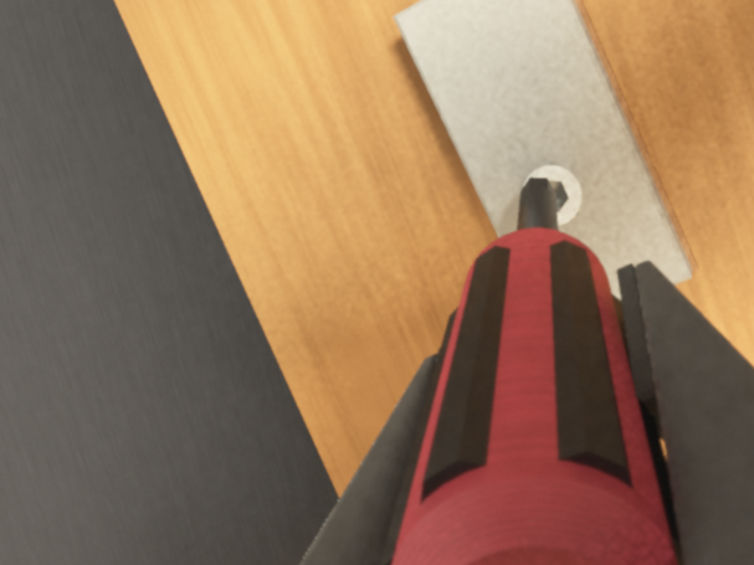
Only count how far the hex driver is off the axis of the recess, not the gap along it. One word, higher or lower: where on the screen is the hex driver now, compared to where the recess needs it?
higher
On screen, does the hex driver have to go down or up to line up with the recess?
Down
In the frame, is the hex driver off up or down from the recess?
up
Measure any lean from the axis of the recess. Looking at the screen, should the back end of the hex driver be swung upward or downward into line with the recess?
upward
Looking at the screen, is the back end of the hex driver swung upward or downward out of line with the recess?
downward
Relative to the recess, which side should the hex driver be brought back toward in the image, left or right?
Right
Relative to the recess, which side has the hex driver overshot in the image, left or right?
Left
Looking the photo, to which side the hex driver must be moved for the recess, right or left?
Right
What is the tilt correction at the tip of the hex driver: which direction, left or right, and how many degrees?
Right, 11°
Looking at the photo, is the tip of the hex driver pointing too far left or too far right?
It's pointing too far left.
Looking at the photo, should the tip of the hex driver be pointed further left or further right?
It should be pointed further right.
